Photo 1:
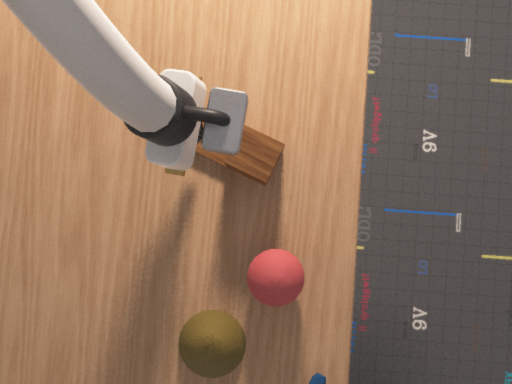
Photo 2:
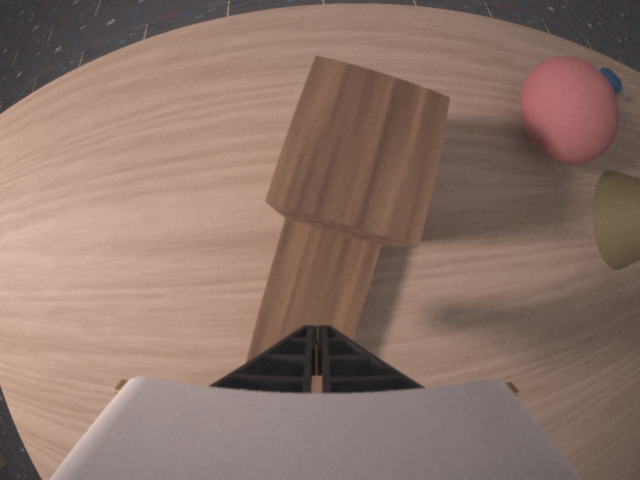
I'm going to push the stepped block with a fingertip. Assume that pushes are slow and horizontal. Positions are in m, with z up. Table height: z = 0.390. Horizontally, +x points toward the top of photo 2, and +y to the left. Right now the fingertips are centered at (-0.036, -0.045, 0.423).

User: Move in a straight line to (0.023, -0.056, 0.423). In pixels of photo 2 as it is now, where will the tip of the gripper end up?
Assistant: (344, 195)

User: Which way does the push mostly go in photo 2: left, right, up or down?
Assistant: up

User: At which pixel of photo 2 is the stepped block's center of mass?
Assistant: (342, 206)

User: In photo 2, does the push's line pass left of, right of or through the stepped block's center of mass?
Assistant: Through it

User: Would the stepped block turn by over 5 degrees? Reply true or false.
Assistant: false

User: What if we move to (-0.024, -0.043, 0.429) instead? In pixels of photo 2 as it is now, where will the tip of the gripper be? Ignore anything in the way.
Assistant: (312, 313)

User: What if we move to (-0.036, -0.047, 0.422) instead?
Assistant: (322, 337)
